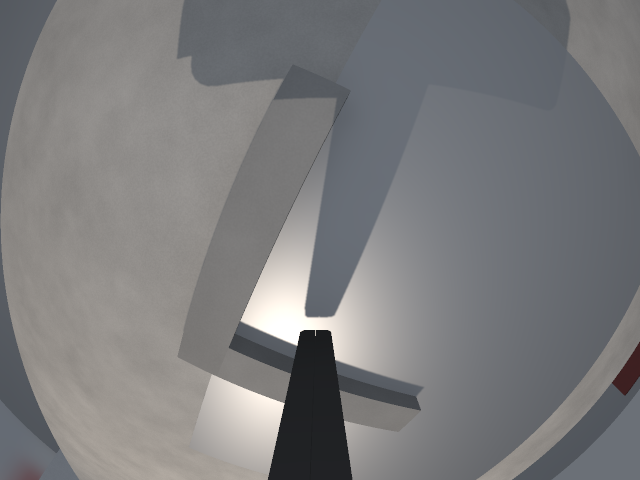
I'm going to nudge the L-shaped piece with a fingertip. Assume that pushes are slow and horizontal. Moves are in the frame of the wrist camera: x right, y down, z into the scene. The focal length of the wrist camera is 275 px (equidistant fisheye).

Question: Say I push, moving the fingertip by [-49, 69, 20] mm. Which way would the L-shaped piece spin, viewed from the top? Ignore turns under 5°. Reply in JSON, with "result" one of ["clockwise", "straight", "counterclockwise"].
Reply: {"result": "clockwise"}
